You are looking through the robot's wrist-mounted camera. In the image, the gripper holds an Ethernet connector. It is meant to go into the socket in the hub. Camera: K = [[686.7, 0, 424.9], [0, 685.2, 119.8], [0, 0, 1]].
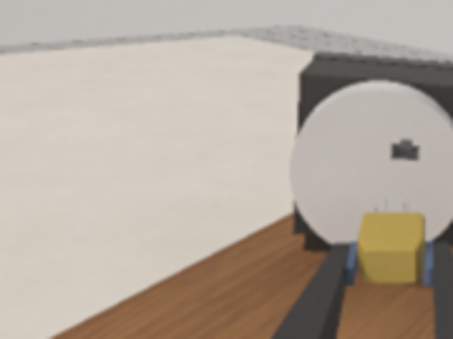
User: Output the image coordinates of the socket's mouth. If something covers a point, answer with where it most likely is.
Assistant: (405, 152)
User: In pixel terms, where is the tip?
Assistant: (395, 211)
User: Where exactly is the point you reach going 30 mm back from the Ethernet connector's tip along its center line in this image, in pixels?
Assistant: (391, 254)
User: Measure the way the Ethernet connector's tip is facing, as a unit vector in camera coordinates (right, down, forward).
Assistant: [0.00, -0.25, 0.97]
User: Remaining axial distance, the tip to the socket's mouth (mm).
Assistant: Unclear at this size: about 74 to 105 mm. A closer look would help.
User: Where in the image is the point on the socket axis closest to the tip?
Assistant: (397, 234)
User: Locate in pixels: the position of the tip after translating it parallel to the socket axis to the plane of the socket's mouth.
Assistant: (404, 135)
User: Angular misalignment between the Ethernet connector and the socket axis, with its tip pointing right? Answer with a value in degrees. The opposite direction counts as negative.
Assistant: 0
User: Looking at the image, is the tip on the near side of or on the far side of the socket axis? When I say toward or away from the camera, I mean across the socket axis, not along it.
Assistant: Near side
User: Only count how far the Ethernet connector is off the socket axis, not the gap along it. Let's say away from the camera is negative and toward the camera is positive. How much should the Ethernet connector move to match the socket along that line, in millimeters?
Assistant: -7.6 mm
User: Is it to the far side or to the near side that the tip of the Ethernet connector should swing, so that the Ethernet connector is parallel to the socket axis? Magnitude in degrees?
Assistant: 0 degrees
